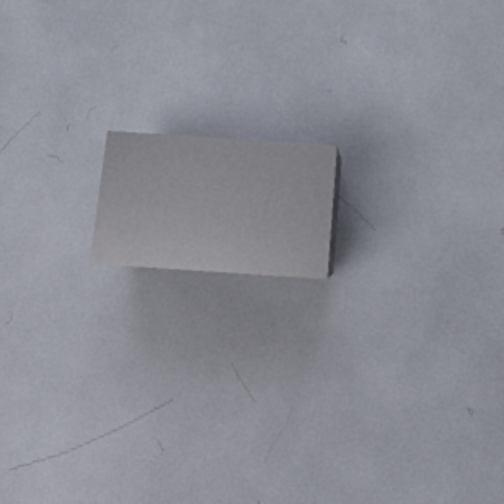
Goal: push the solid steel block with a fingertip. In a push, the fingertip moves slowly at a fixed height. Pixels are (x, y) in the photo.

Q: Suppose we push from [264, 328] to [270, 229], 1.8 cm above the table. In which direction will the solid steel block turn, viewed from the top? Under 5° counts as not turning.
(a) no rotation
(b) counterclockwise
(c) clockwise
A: b
